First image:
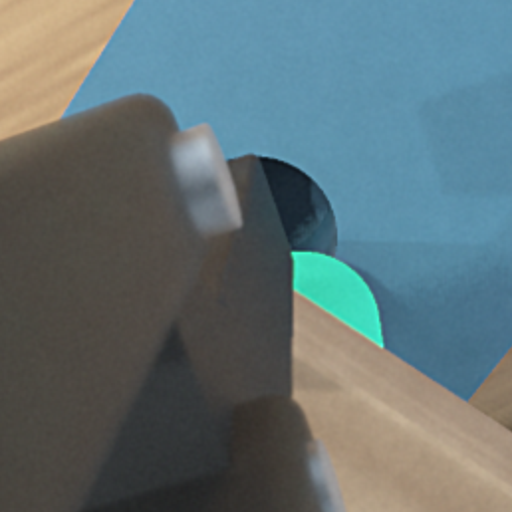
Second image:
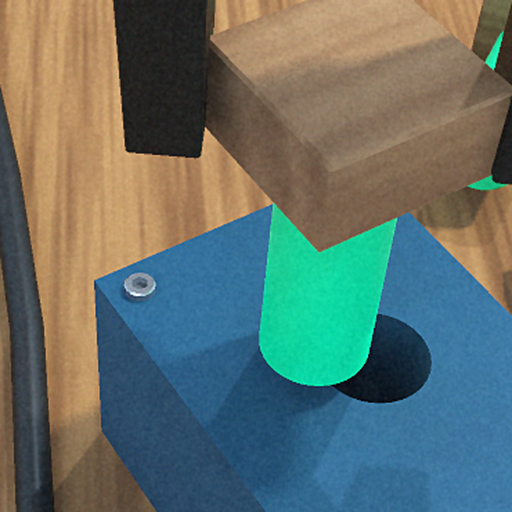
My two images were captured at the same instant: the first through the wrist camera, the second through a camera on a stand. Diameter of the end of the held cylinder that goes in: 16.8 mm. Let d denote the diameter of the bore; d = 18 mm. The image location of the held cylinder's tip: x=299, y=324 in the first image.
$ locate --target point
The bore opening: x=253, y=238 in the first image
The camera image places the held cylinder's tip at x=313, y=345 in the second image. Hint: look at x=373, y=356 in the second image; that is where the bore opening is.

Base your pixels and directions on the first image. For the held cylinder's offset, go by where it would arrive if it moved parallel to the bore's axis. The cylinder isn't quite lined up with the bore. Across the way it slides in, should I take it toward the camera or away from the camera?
toward
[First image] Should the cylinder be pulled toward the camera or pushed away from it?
pulled
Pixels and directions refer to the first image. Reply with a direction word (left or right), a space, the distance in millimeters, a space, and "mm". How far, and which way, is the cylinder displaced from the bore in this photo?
right 5.4 mm
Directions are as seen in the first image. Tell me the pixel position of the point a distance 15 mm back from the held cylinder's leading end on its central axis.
x=299, y=374
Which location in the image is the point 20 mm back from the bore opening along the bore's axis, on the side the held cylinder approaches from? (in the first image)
x=247, y=295
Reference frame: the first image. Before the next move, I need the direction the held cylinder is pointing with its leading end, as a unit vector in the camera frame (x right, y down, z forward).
[0.09, -0.37, 0.92]
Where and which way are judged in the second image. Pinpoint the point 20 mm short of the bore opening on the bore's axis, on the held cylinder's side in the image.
x=392, y=270
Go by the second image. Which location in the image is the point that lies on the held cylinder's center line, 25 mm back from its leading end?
x=331, y=231
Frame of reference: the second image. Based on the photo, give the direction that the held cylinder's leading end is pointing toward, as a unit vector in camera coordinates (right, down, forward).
[-0.01, 0.63, 0.77]
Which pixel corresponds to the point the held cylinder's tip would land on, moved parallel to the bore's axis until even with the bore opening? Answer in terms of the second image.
x=311, y=361
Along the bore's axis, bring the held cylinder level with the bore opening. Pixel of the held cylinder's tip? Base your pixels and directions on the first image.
x=299, y=313
